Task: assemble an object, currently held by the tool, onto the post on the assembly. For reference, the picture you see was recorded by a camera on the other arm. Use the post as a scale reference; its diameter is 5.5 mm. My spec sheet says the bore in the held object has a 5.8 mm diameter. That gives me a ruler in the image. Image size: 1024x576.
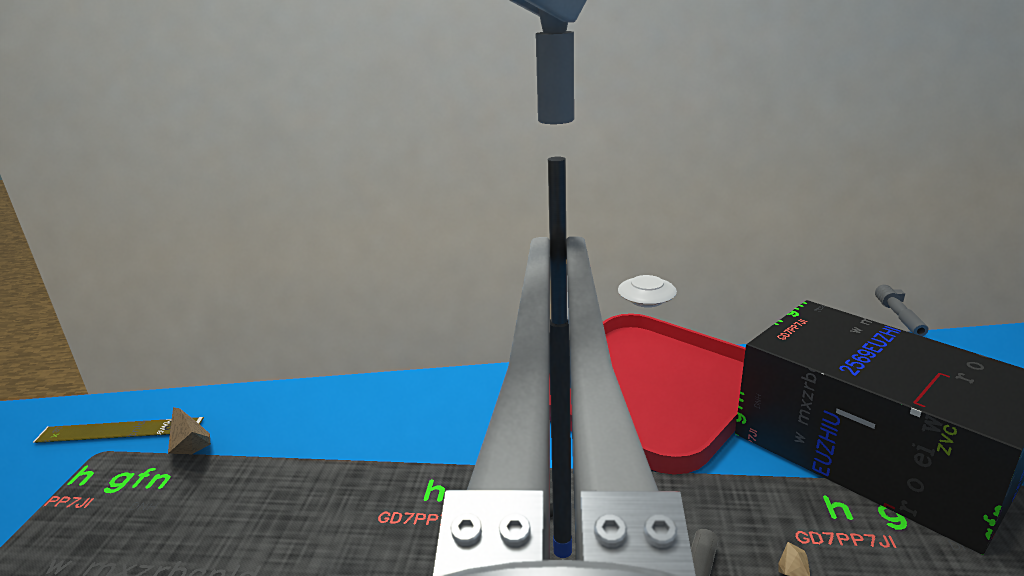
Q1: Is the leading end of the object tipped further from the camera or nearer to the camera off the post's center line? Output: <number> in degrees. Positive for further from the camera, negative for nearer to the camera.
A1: 0
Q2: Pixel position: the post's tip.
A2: (556, 158)
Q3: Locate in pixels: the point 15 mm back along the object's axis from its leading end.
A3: (555, 67)
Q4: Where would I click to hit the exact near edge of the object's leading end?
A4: (556, 124)
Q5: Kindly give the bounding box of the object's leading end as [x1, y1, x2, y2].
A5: [538, 117, 574, 124]
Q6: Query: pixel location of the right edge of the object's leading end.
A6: (574, 120)
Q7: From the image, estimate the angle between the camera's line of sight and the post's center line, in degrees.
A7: 76
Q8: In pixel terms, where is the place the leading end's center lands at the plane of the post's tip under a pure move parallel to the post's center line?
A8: (556, 158)
